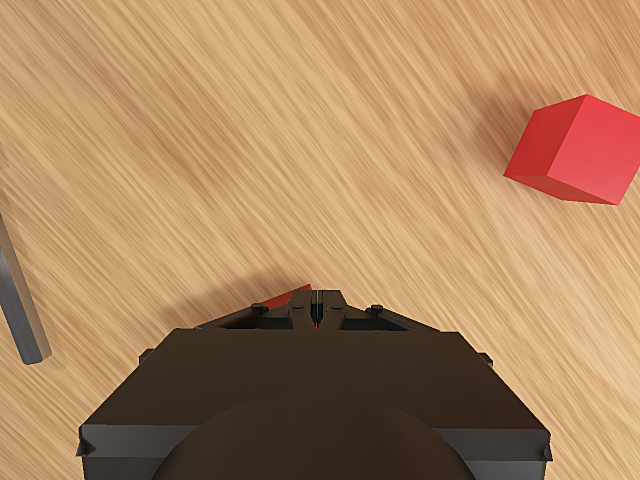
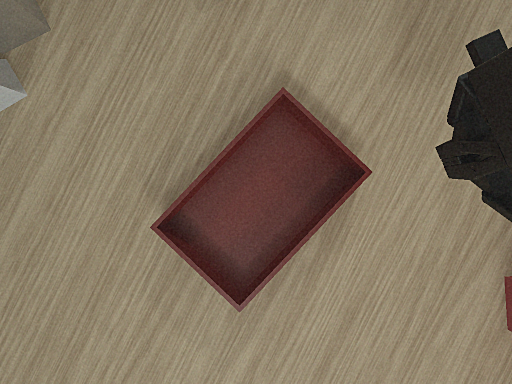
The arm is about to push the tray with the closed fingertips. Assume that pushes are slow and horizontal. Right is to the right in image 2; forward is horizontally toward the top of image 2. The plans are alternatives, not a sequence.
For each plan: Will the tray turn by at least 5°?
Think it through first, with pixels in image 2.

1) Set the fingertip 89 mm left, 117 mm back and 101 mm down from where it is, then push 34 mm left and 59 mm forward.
Center of mass: (260, 199)
Path: (289, 297) to (252, 232)
Looking along the push, its line passes 22 mm left of the center of mass.
Pushing on the left turns it clockwise.
Answer: Yes

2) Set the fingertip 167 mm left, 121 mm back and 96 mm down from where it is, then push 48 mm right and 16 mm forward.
Center of mass: (260, 199)
Path: (204, 303) to (257, 285)
Looking along the push, its line passes 72 mm right of the center of mass.
Pushing on the right turns it counterclockwise.
Answer: Yes
